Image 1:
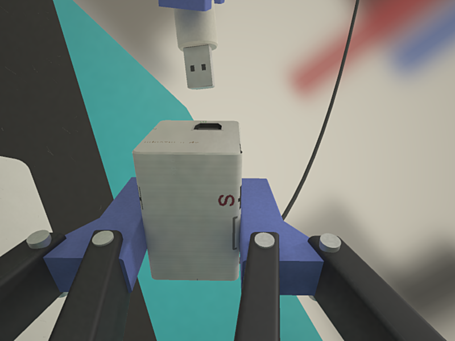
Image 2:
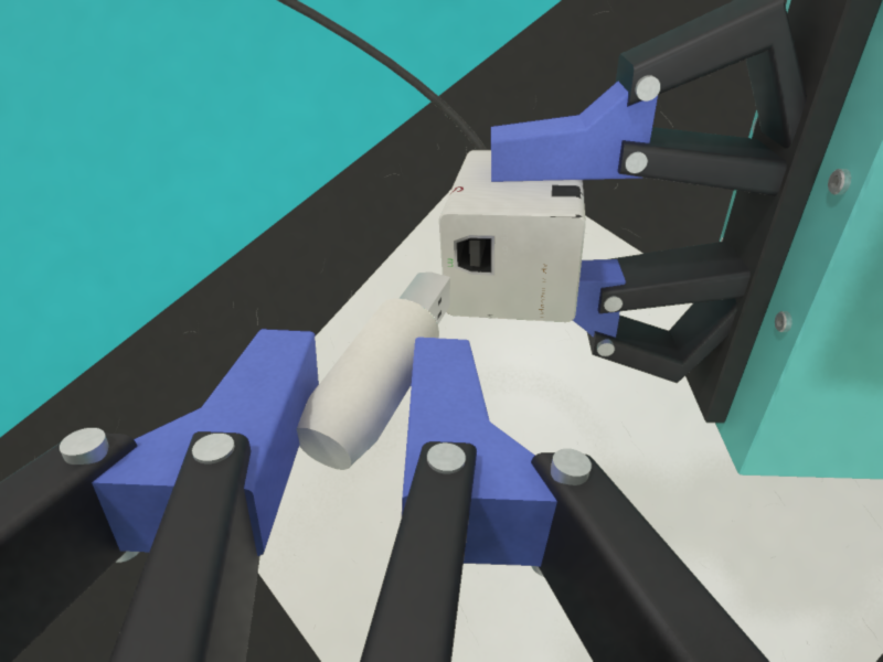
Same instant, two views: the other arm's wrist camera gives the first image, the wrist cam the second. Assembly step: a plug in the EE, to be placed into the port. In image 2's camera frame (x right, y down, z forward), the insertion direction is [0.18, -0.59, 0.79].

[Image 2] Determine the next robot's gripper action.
Swing the plug's tail end 10° right and 9° toward the camera, pivoting on its tip. Twist it 6° counterclockwise, as seen from its tail end. Shift the plug 6.1 mm right and 4.2 mm toward the camera. Then slide it straight in.
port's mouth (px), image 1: (208, 126)
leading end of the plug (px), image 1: (202, 88)
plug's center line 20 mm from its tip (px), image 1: (195, 20)
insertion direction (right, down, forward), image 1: [0.00, 0.91, 0.42]
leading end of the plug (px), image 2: (434, 287)
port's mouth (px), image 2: (474, 255)
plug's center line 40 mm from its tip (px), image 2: (334, 432)
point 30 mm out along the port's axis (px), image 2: (451, 335)
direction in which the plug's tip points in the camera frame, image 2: [0.39, -0.64, 0.67]
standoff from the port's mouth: 10.7 mm
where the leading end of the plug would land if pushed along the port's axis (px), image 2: (443, 262)
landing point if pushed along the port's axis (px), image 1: (203, 120)
